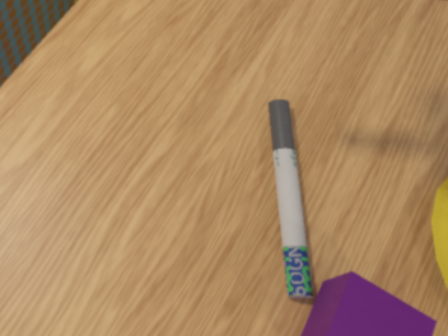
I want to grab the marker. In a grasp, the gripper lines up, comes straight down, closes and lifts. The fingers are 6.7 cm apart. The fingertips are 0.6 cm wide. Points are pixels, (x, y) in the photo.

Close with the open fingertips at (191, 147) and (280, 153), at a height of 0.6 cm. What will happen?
A finger hits the marker on the way in.
